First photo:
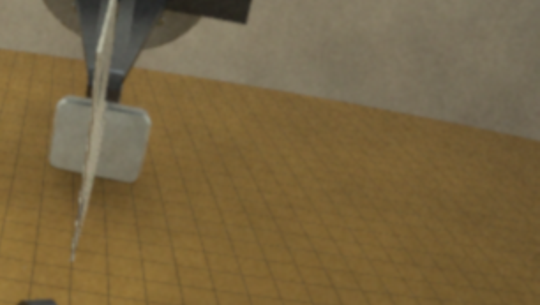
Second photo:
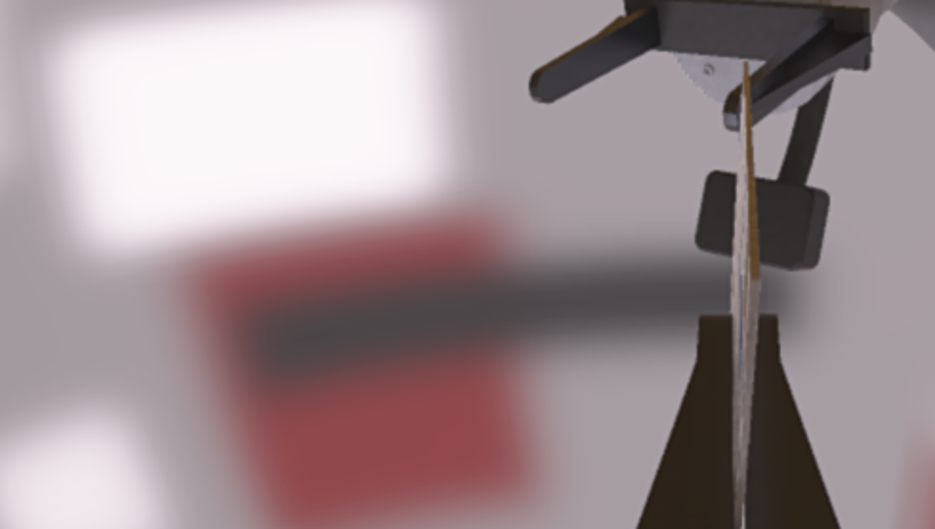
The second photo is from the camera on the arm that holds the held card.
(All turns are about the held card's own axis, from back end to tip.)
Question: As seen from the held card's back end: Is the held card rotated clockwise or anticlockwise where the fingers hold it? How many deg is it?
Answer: Clockwise, 2.9 degrees
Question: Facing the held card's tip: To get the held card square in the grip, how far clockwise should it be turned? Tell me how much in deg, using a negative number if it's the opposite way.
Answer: 2.9
